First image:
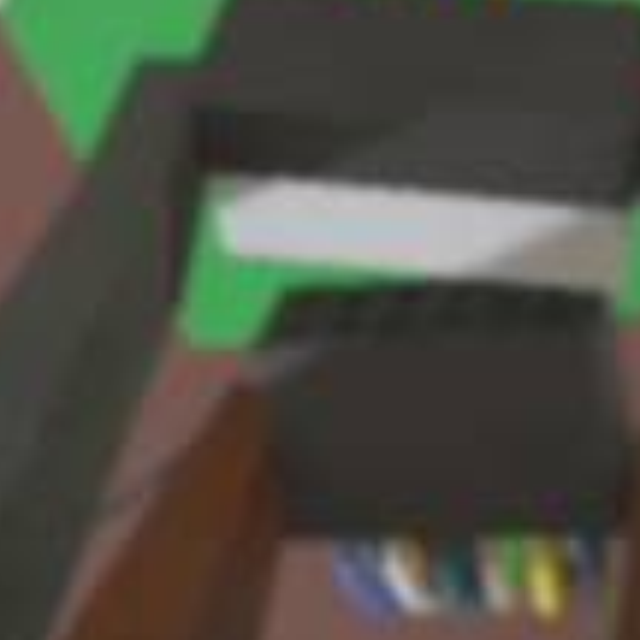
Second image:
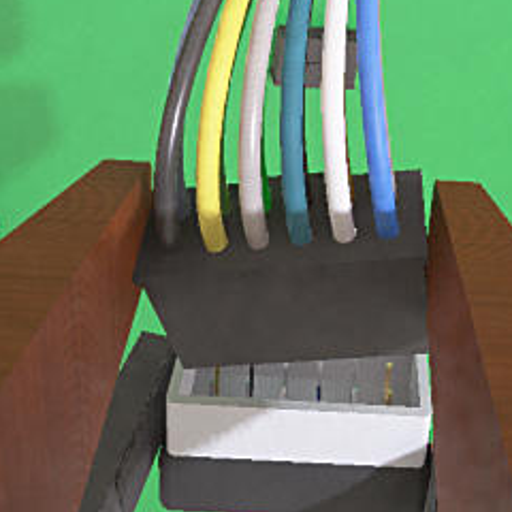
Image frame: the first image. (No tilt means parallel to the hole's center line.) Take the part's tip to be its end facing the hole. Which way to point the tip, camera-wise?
Toward the camera.
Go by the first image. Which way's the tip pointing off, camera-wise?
Away from the camera.
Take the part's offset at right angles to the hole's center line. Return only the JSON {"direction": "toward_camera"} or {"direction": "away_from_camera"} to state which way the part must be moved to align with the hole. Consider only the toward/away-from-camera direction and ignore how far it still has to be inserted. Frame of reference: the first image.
{"direction": "away_from_camera"}
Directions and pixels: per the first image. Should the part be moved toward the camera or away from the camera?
away from the camera
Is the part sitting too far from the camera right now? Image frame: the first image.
No
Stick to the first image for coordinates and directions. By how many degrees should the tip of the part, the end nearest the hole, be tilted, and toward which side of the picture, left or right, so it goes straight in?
6° to the right
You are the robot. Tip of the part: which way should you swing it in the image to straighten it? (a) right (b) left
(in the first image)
a
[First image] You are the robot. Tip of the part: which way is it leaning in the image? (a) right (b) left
b
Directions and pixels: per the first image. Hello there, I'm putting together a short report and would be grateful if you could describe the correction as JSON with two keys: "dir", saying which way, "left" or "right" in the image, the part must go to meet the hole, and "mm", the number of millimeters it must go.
{"dir": "right", "mm": 1.3}
